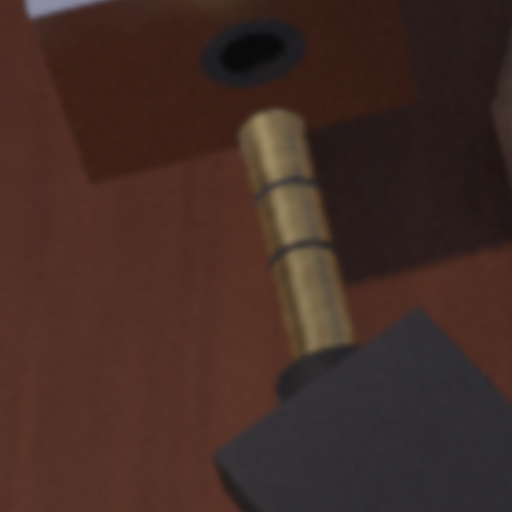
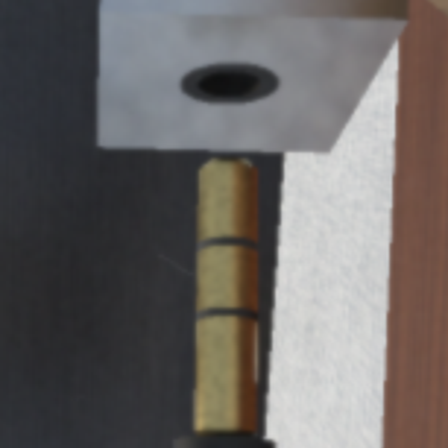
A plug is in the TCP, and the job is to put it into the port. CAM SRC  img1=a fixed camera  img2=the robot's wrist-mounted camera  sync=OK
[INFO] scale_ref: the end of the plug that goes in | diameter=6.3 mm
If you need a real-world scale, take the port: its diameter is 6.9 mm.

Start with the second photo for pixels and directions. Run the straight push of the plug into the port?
Yes. It's lined up and straight, so push it straight in.

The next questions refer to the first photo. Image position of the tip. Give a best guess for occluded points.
[269, 123]

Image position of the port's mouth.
[253, 53]

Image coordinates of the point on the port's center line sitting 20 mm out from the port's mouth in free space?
[291, 211]

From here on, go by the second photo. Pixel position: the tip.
[228, 164]

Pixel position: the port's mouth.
[229, 84]

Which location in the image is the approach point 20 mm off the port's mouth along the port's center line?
[227, 262]

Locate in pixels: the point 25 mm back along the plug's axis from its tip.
[225, 393]

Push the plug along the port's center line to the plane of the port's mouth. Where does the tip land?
[229, 84]

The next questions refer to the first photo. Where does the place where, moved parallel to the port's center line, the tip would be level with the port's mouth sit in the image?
[252, 53]

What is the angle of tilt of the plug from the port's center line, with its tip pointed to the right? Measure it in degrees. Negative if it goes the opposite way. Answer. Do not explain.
0
